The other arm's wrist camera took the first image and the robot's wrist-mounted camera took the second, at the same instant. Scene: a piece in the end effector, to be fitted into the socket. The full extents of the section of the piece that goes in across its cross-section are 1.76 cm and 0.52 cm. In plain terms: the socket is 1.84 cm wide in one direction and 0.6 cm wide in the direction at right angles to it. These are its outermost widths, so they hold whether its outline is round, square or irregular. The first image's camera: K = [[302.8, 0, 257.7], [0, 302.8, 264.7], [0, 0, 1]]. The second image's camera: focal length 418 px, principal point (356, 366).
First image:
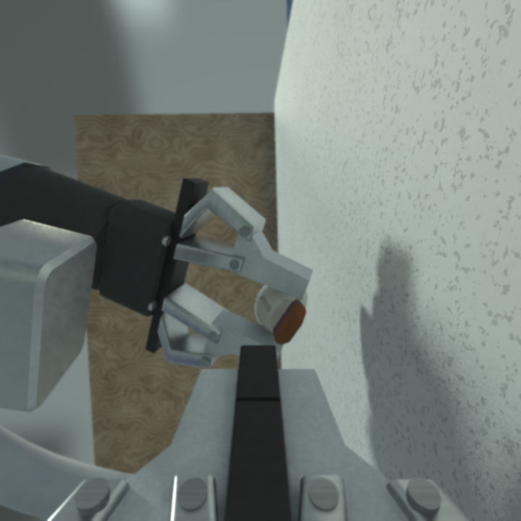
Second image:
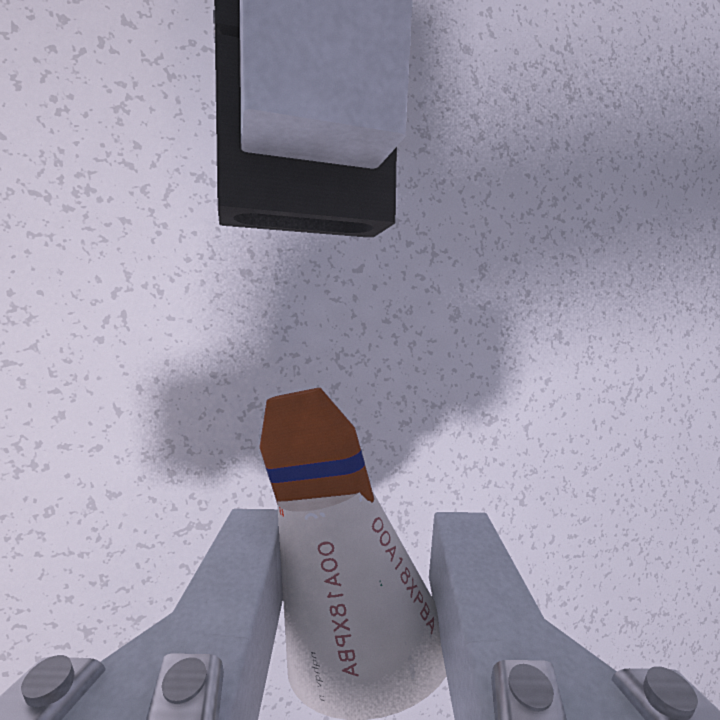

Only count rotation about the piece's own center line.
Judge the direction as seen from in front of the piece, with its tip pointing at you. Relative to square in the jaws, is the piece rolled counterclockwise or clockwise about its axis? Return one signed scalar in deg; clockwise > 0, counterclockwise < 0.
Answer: 16
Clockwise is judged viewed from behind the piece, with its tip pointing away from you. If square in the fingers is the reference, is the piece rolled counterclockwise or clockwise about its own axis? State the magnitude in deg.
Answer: Counterclockwise, 16°
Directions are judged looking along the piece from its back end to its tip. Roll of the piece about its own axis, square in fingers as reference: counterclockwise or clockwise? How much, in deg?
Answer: Counterclockwise, 16°
